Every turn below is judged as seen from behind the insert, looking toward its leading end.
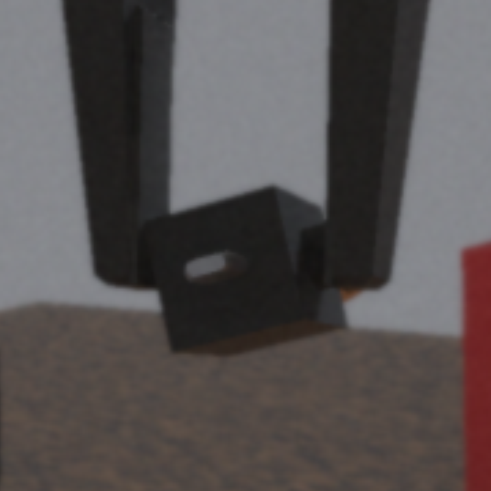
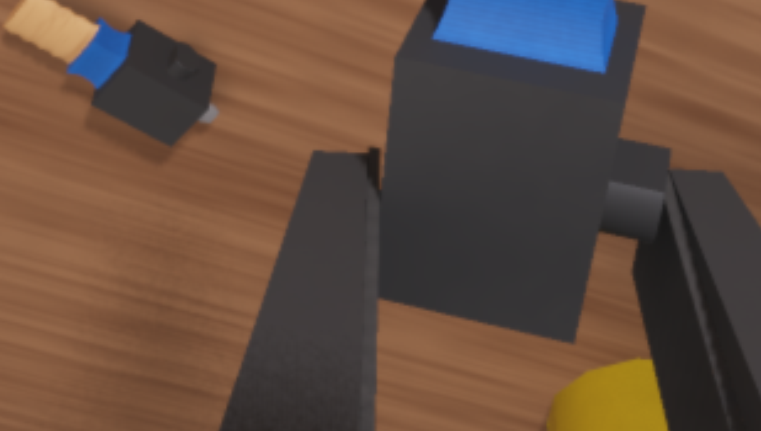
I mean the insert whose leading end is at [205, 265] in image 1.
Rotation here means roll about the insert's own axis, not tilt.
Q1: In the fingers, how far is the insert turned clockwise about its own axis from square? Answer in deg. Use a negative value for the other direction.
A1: 14
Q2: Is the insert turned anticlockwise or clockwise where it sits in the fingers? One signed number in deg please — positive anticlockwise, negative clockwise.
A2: -14
